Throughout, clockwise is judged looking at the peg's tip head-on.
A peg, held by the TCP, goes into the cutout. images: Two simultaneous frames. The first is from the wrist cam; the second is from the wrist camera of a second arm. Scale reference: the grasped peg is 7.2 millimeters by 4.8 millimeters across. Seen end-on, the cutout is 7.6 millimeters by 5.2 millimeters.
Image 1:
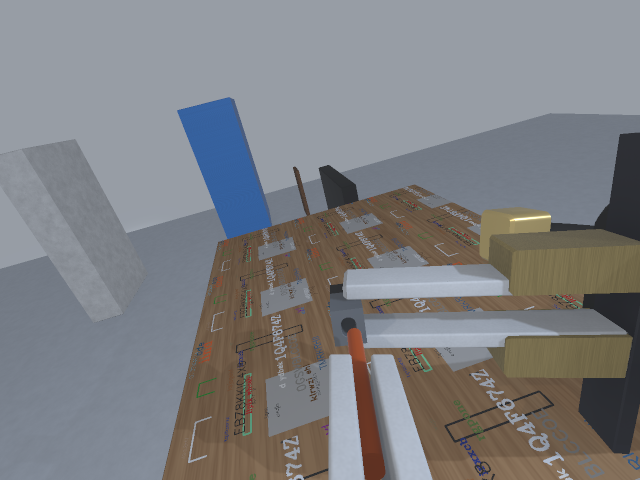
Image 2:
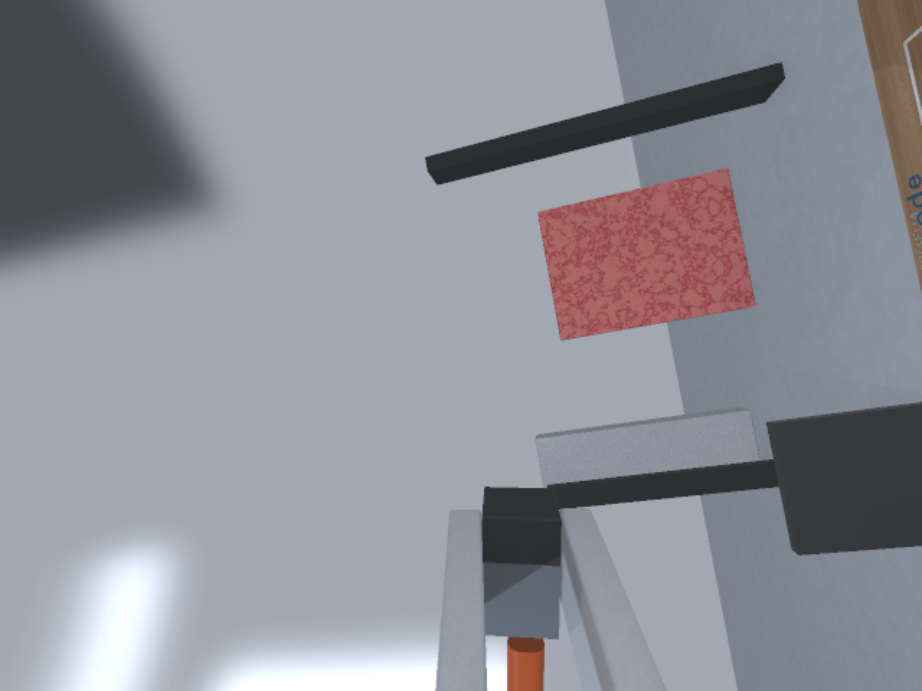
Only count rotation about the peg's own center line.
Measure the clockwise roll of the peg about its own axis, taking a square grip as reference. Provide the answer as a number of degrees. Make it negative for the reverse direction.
8

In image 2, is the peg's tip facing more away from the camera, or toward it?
Toward

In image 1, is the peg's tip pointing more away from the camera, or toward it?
Away
